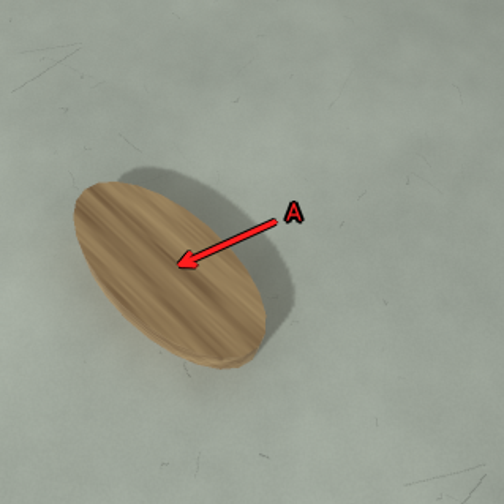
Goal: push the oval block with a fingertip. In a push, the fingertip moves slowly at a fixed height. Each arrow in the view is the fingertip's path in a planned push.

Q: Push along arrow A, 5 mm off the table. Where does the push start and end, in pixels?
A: From (274, 222) to (180, 264)

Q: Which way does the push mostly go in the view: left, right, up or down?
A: left

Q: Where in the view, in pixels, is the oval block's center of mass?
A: (166, 272)

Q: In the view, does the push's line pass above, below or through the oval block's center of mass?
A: Through it

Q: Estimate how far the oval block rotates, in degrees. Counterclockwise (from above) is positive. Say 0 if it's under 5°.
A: 0
